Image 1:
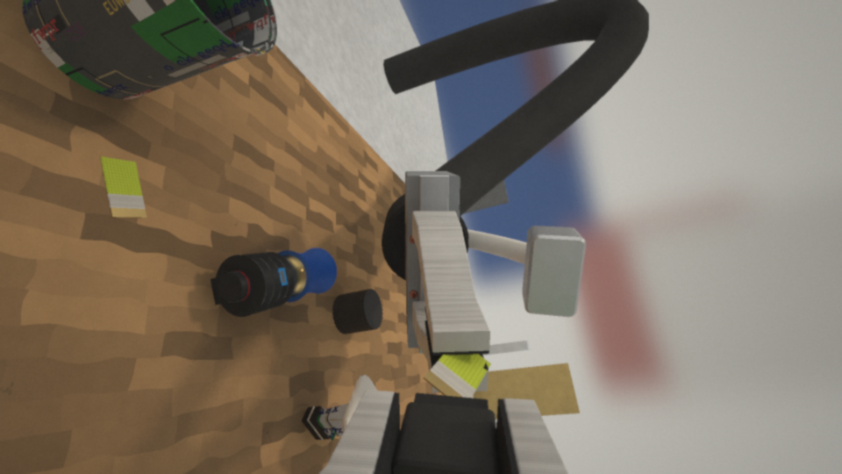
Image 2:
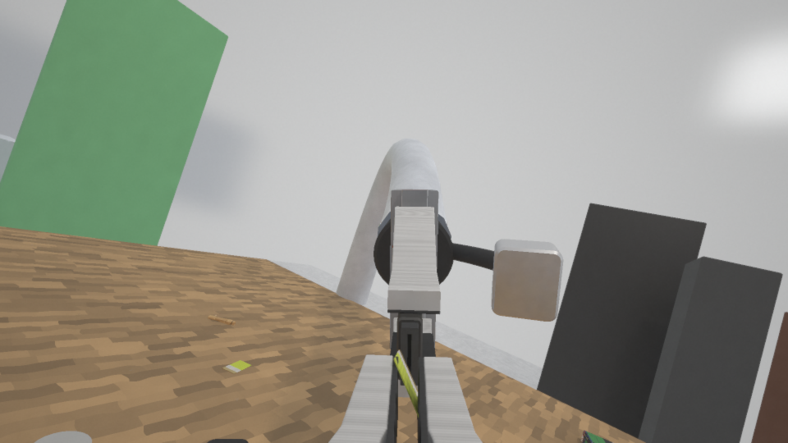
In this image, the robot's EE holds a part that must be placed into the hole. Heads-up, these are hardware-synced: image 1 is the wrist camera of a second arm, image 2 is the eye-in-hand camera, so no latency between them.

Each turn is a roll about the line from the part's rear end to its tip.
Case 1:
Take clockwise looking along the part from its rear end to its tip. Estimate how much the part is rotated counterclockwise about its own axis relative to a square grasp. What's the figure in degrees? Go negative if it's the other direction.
26
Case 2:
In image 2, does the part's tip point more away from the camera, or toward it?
Away
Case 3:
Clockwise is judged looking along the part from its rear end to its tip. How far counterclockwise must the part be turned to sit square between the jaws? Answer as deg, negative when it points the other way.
-26
